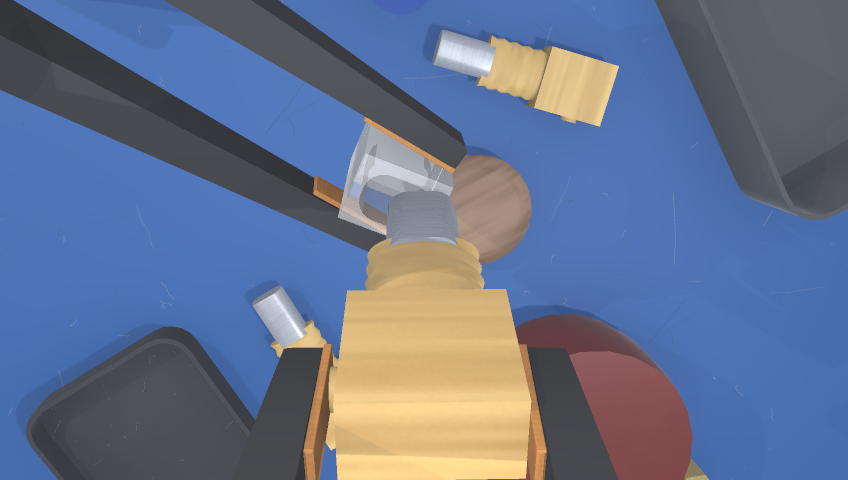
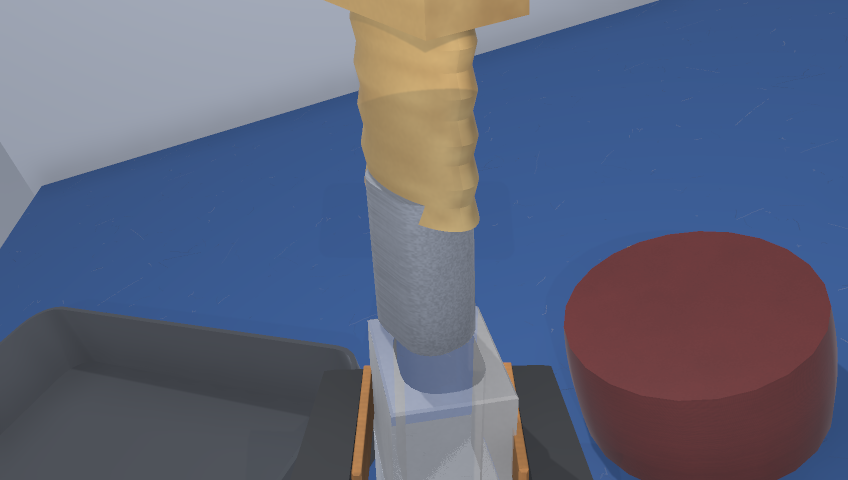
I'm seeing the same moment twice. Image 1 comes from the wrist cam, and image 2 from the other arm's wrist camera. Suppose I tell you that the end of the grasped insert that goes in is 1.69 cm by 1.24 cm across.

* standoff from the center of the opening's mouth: 0.8 mm
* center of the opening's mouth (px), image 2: (438, 355)
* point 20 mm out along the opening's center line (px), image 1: (391, 241)
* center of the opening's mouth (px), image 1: (395, 203)
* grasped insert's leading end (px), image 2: (426, 325)
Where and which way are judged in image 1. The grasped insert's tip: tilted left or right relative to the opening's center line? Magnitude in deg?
left, 1 degree
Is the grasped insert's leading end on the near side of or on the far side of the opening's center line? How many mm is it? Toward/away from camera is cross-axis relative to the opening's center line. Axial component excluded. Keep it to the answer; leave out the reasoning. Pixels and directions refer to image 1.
far side, 1.8 mm
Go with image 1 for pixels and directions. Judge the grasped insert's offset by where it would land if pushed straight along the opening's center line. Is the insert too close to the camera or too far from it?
Too far
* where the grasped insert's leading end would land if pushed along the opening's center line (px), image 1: (421, 211)
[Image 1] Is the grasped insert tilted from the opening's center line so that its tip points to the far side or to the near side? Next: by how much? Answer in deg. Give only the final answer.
far side, 2 degrees
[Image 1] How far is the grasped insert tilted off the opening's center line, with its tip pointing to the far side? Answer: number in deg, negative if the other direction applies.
2
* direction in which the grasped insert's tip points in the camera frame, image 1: [-0.02, -0.44, 0.90]
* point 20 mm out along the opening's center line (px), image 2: (438, 245)
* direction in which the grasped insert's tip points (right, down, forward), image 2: [0.04, 0.86, 0.51]
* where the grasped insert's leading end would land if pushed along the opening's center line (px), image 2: (426, 329)
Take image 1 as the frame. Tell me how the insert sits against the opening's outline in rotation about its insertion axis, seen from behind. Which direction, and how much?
Counterclockwise, 23 degrees
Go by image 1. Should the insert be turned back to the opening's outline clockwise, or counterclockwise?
clockwise
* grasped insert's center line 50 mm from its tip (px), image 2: (409, 16)
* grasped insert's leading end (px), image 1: (421, 213)
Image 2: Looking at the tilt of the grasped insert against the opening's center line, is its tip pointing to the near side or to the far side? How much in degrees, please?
0 degrees
